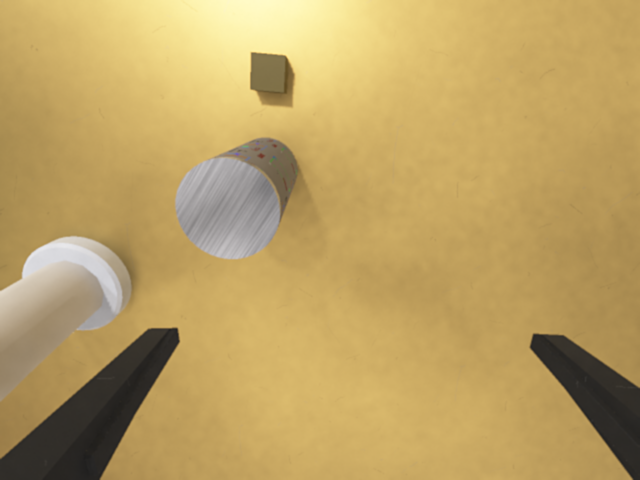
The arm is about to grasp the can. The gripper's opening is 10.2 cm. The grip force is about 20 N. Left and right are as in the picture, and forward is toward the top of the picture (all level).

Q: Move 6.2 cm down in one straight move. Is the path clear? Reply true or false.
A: true

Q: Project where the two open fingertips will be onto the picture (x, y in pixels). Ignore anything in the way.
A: (231, 253) and (455, 256)
